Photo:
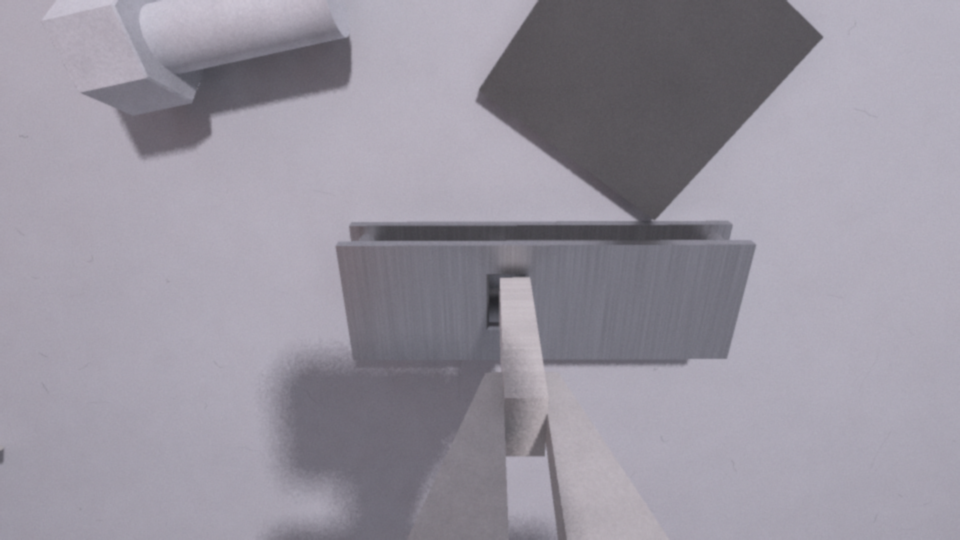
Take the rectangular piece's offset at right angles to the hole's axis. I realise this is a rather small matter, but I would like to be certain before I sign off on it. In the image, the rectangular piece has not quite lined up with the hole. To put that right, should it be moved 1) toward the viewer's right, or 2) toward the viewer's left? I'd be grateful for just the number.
2

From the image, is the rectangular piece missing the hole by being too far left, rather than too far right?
No

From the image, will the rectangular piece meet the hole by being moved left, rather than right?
Yes

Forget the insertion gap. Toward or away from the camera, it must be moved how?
Away from the camera

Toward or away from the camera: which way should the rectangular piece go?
Away from the camera

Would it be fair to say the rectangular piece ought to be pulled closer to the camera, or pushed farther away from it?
pushed
